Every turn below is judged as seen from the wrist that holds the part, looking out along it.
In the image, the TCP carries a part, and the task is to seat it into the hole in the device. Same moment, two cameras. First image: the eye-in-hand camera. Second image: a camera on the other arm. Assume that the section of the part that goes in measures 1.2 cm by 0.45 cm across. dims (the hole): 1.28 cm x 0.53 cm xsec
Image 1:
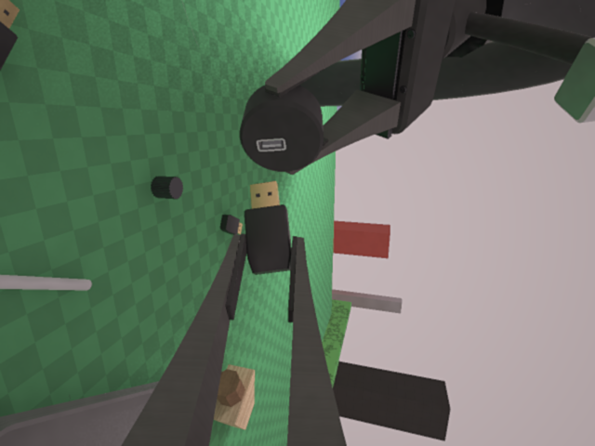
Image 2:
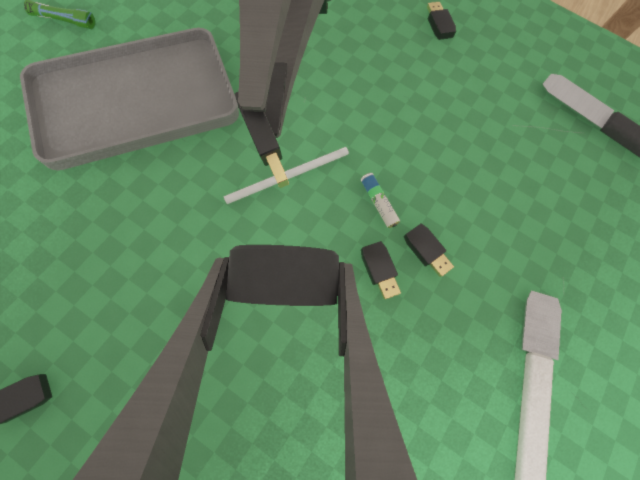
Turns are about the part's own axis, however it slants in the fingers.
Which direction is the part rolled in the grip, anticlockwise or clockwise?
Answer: Anticlockwise
